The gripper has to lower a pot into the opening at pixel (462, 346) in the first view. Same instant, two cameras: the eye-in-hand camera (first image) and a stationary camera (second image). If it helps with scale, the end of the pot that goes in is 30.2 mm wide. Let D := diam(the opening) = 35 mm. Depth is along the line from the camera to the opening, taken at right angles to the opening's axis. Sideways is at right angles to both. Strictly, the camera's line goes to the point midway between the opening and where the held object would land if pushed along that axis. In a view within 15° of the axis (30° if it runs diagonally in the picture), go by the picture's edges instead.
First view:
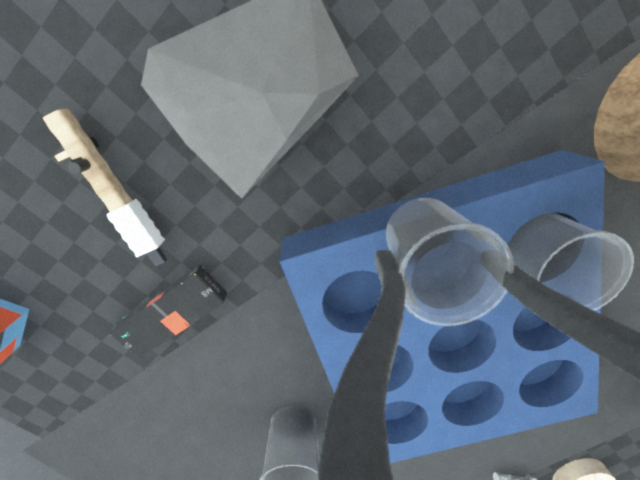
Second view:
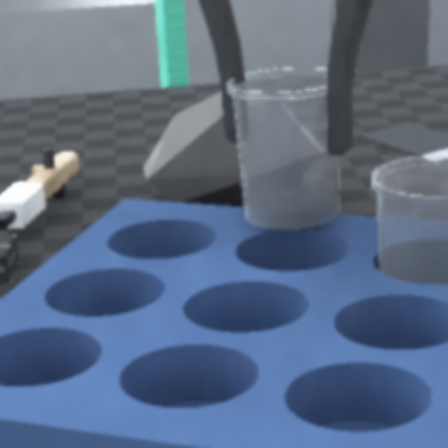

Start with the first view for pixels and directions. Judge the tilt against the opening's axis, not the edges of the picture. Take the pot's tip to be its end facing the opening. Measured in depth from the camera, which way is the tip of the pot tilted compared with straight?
Away from the camera

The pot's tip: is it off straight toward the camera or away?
Away, by 2°.

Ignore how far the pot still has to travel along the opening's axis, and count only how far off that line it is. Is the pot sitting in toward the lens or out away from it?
in

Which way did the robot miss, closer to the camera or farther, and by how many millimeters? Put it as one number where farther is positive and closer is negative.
-69.4 mm
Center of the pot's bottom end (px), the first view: (421, 231)
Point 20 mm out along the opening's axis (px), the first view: (479, 375)
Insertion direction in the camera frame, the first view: [-0.04, -0.43, 0.90]
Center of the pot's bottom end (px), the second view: (292, 214)
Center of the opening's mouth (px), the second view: (245, 305)
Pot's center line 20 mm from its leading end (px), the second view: (289, 152)
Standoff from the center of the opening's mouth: 0.9 mm
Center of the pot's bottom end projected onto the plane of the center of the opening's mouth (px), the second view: (292, 217)
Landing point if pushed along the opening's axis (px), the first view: (420, 231)
